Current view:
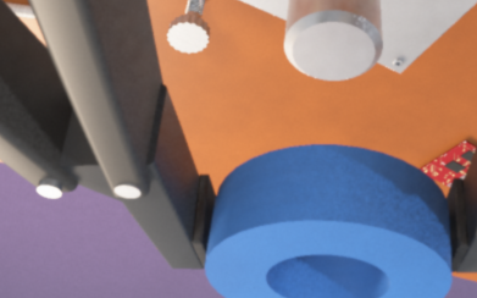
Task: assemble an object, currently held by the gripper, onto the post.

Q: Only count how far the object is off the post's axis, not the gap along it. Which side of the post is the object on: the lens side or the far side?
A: the far side

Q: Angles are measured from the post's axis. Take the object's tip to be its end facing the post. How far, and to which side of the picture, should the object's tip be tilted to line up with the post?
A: 2° to the left

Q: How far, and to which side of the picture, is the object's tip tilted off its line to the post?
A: 2° to the right
